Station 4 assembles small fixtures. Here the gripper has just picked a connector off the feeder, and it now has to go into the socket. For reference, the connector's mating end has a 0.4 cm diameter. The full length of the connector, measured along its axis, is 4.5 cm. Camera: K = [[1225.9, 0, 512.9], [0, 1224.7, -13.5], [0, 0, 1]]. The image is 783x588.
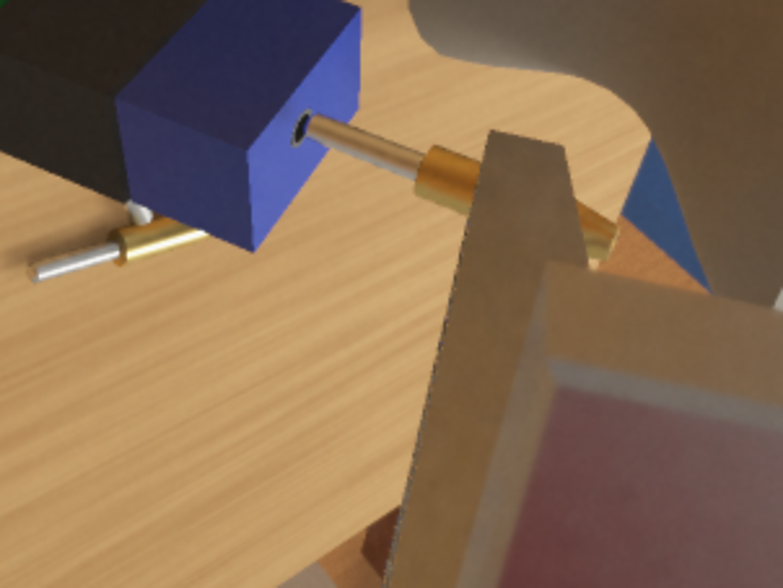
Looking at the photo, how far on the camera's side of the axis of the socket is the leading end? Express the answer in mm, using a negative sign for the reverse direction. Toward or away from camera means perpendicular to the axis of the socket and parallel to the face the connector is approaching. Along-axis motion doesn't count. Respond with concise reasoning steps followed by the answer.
Leading end at (309, 124), socket at (301, 128)
Gap along the axis ≈ 3.8 mm
Pushed straight in, it lands at (285, 115)
Its miss has a component of 19.6 px toward the camera
Scale that way ≈ 2.45 px/mm
Offset = 19.6 / 2.45 = 8.0 mm
Answer: 8.0
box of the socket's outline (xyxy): [293, 113, 309, 142]
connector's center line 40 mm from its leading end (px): (575, 229)
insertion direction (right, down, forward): [-0.92, -0.32, 0.23]
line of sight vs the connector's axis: 71°
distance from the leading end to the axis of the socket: 8.1 mm
